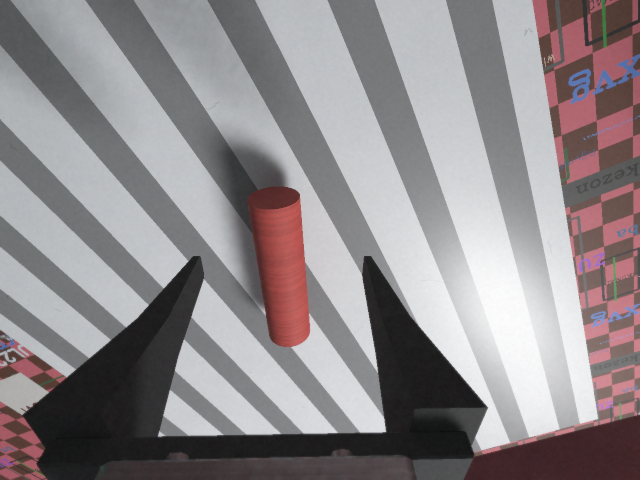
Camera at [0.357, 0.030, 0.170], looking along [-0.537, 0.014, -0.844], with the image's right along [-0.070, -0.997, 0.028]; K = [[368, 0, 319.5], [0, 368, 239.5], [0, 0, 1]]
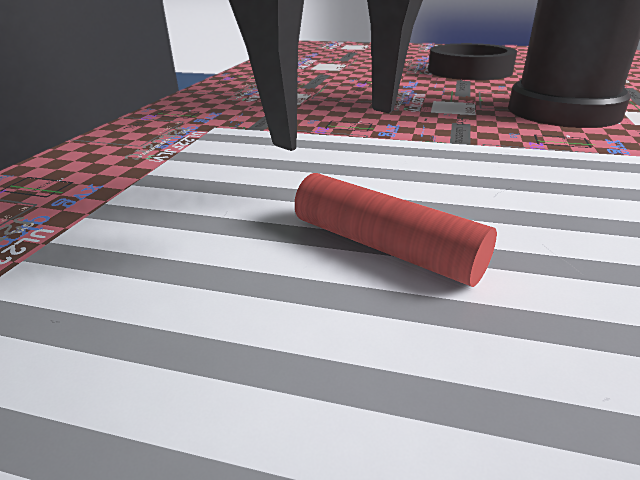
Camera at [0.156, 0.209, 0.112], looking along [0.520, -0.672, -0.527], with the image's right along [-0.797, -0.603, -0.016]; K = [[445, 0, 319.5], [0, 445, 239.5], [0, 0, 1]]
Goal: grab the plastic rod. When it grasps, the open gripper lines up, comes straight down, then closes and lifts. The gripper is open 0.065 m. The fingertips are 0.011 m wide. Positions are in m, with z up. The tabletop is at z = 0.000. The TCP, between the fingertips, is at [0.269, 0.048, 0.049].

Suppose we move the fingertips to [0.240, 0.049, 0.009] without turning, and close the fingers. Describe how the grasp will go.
It's held firmly, and lifts cleanly.

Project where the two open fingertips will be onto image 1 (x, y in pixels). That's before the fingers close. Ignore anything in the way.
[231, 265] and [352, 264]

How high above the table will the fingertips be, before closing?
0.009 m

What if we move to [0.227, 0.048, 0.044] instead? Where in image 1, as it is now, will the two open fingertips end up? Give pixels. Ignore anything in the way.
[226, 329] and [362, 328]

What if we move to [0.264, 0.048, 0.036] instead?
[212, 256] and [359, 256]
